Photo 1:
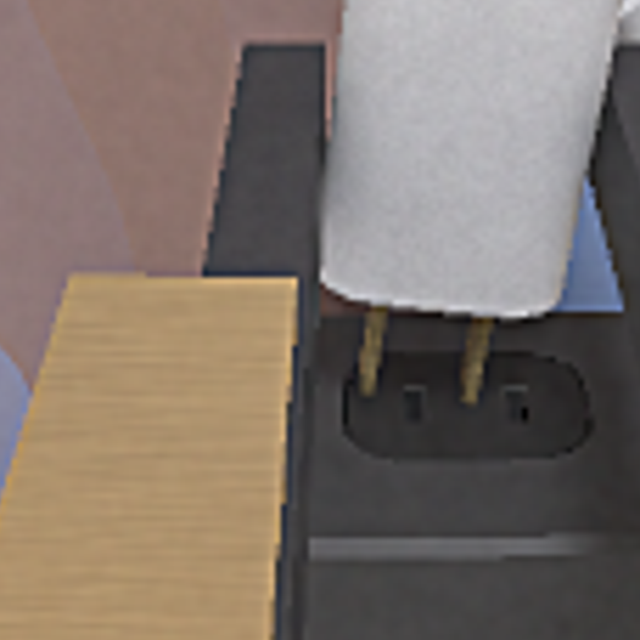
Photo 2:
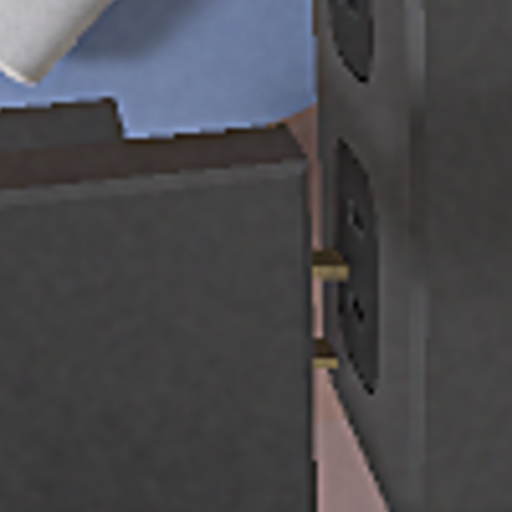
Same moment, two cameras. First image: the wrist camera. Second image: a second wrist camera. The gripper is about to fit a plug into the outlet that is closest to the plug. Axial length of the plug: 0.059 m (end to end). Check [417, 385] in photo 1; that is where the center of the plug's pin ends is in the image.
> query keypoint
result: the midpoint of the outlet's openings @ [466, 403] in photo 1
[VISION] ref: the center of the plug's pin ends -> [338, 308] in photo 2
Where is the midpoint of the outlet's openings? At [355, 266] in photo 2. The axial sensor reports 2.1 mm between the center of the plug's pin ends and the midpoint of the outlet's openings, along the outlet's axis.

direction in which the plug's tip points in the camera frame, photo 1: [-0.13, 0.91, 0.40]
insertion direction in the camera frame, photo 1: [0.00, 0.94, 0.35]
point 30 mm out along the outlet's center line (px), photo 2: [122, 291]
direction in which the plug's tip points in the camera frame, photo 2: [1.00, 0.00, 0.06]
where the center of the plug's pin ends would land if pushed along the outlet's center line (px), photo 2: [354, 306]
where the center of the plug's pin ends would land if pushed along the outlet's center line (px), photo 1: [416, 399]

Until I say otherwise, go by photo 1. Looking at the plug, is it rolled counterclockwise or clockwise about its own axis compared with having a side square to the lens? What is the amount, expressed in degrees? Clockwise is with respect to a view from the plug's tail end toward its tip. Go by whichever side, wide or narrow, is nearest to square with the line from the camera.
7° counterclockwise

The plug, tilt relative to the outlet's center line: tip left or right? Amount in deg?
8° left

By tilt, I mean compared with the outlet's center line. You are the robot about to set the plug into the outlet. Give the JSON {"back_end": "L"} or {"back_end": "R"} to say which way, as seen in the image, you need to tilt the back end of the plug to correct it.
{"back_end": "L"}
